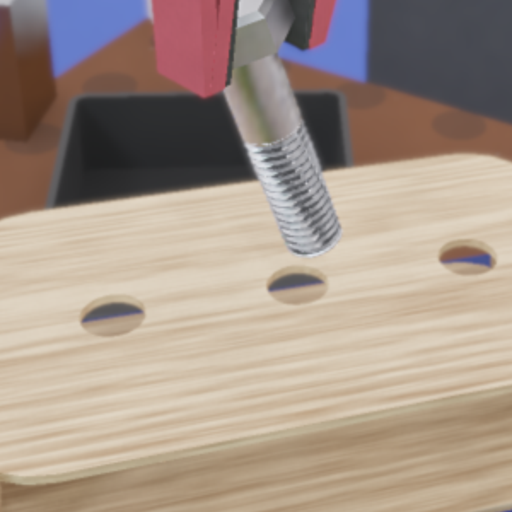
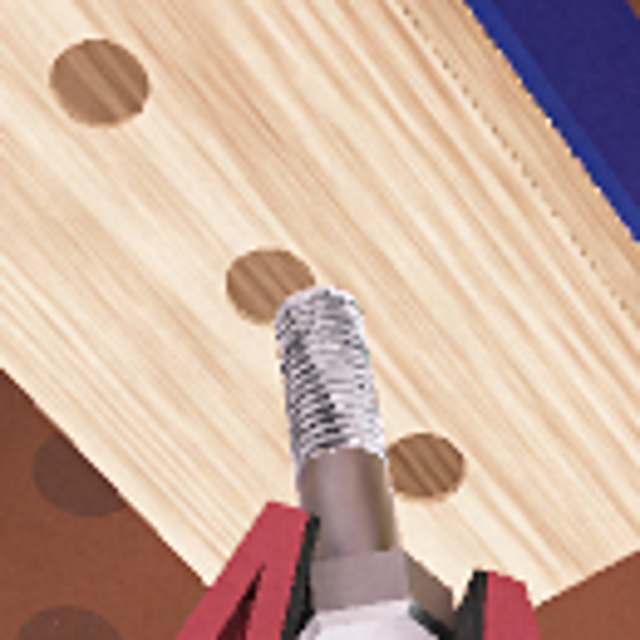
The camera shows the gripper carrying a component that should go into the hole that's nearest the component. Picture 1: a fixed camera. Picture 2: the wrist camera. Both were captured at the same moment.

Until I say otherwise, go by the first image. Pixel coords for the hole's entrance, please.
[297, 284]

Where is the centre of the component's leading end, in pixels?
[314, 239]

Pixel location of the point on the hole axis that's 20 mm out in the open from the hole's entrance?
[297, 192]

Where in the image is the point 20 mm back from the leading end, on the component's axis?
[279, 146]

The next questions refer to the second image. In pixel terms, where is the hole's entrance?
[270, 288]

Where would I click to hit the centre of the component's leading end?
[318, 315]

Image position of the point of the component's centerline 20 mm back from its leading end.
[338, 448]

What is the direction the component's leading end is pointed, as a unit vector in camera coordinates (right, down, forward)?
[-0.21, -0.68, 0.70]

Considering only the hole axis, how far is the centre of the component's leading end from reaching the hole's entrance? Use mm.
16.3 mm

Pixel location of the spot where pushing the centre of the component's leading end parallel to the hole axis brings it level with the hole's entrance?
[324, 246]

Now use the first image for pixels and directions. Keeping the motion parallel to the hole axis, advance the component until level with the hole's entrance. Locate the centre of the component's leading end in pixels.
[314, 315]

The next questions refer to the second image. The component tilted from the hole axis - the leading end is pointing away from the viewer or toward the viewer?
Toward

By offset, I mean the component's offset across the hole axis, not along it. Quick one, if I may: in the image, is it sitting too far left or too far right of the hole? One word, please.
right

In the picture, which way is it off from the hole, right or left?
right

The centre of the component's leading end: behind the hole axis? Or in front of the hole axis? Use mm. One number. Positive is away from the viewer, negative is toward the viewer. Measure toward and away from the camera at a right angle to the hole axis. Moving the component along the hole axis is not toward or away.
-6.5

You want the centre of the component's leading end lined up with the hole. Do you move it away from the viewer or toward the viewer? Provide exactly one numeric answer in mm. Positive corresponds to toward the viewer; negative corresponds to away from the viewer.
-6.5

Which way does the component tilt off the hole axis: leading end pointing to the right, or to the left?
Left

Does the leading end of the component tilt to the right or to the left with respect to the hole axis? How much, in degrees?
10° left

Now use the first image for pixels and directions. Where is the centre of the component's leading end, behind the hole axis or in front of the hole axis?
In front

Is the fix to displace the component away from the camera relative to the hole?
Yes
